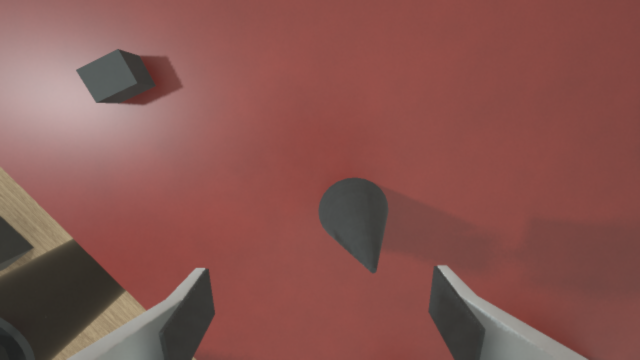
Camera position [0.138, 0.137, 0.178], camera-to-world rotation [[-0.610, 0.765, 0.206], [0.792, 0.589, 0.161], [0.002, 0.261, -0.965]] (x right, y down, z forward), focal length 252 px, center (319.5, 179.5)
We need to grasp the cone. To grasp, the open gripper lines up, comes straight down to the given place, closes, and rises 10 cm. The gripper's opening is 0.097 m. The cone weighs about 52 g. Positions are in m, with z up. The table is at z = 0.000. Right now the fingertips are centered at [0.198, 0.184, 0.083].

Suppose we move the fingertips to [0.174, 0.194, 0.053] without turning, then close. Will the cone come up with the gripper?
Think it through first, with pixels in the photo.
Open fingertips: [274, 233] and [452, 231]
Their height above the table: 0.053 m
Way in: clear.
The fingers overlap it by 0.021 m from their tips.
Width at the pads: 0.016 m
Once gripped, the pads press on it about 20° from head-on.
Weight: about 52 g
Center of mass: [357, 222], 0.002 m horizontally from the middle of where it's gripped
The pads can hold that.
Answer: Yes.

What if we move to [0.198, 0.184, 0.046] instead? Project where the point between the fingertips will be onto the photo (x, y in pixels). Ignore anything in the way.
[320, 247]
